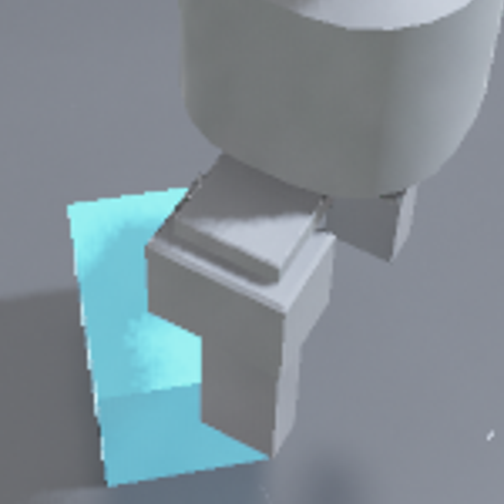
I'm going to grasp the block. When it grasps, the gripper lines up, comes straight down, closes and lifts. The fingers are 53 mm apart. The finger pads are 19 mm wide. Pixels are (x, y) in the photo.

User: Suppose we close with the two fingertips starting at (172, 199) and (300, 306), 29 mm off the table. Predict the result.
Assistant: It slips out as the fingers close.
